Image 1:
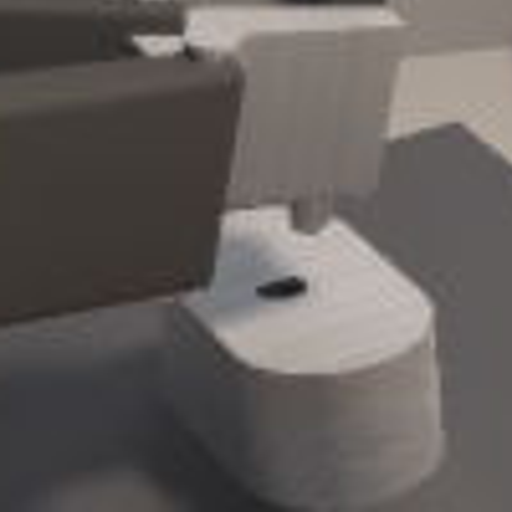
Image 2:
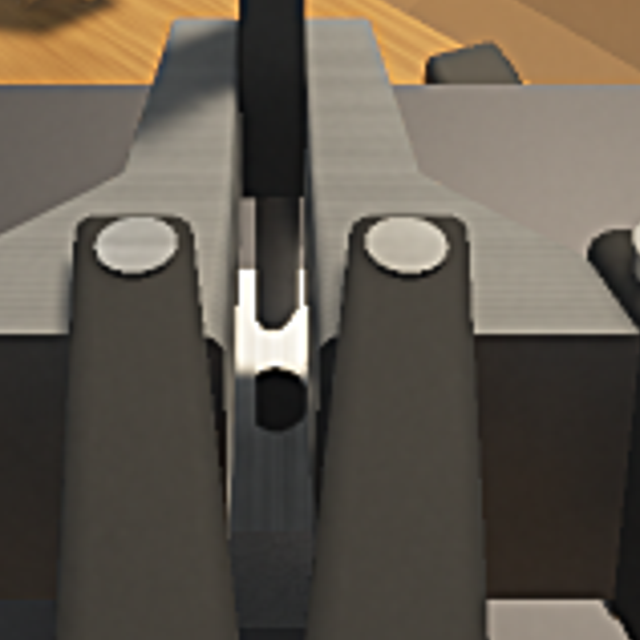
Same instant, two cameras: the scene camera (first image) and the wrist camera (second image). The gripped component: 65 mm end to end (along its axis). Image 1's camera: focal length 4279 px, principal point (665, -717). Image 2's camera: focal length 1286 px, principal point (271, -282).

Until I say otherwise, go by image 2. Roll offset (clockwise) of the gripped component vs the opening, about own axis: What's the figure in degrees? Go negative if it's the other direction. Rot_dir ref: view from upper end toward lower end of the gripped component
-2
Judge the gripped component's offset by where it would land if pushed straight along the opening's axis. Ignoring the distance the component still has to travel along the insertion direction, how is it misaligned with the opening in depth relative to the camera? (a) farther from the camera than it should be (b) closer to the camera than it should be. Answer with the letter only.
a
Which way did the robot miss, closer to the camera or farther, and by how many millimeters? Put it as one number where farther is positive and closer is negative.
+4 mm
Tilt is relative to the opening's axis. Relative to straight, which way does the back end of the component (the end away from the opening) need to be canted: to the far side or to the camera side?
Camera side
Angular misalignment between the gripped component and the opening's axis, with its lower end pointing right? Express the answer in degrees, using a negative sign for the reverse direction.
0
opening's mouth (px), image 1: (282, 288)
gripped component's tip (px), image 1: (306, 229)
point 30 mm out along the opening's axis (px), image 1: (260, 31)
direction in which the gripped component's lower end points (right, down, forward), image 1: [-0.17, 0.98, 0.12]
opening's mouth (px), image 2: (276, 398)
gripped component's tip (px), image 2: (271, 317)
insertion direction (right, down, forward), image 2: [0.00, 0.85, 0.53]
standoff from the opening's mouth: 6 mm
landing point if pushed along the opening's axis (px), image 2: (271, 357)
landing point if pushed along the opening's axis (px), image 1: (310, 277)
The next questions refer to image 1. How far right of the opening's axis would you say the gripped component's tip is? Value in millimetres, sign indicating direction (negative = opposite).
3
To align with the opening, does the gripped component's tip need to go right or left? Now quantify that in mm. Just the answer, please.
3 mm left
